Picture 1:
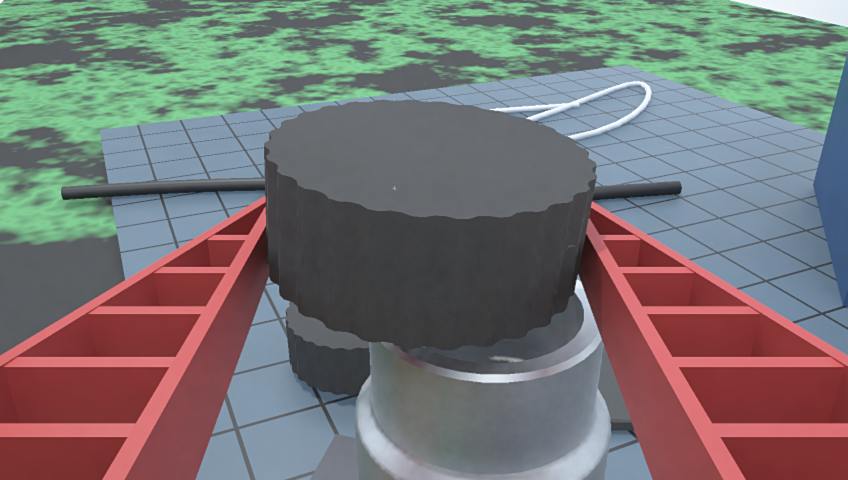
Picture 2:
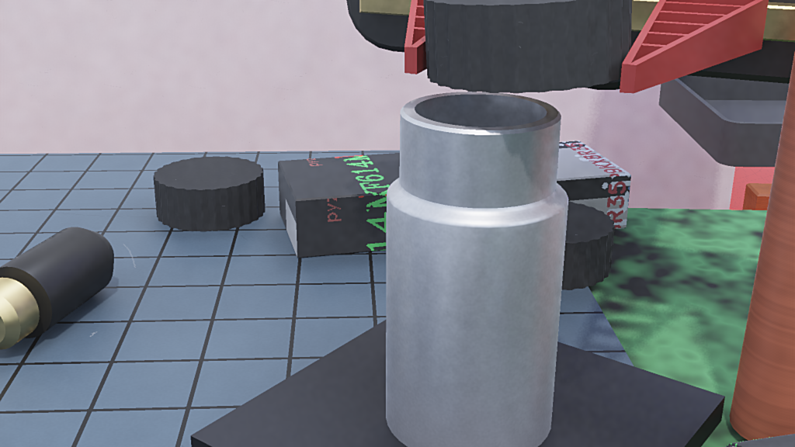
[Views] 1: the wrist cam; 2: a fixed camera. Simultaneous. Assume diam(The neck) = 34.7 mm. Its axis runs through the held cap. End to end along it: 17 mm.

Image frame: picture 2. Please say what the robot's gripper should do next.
Swing the held cap's tail end 4° to the right, pivoting on its lower end. Shift the held cap 10 mm to the left. Then push it straight on.
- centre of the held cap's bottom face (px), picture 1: (422, 260)
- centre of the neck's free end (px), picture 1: (486, 305)
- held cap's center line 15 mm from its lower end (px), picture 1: (430, 159)
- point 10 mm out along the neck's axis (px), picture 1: (488, 244)
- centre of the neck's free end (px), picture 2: (480, 109)
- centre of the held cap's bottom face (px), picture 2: (527, 71)
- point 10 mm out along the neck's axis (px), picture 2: (482, 63)
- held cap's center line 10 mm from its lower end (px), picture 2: (526, 24)
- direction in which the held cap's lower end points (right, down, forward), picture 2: [0.06, 0.94, 0.34]
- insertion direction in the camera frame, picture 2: [-0.01, 0.93, 0.36]
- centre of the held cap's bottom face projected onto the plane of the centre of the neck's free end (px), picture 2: (525, 111)
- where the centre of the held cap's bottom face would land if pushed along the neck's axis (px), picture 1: (422, 312)
